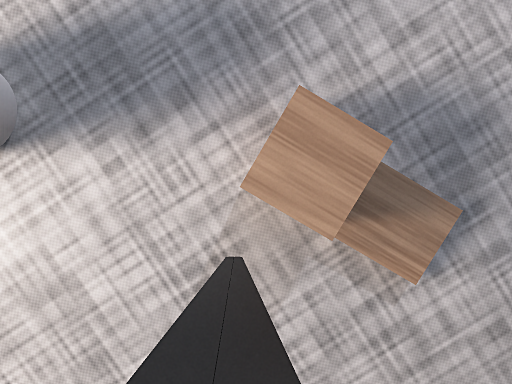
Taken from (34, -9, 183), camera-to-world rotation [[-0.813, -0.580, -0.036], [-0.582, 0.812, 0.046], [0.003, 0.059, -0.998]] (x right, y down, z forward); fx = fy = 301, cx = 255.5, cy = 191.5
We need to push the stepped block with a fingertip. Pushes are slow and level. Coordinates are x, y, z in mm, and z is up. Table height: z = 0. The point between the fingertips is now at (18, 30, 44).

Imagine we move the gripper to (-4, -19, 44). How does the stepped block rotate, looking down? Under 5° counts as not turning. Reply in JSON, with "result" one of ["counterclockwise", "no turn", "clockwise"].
{"result": "counterclockwise"}
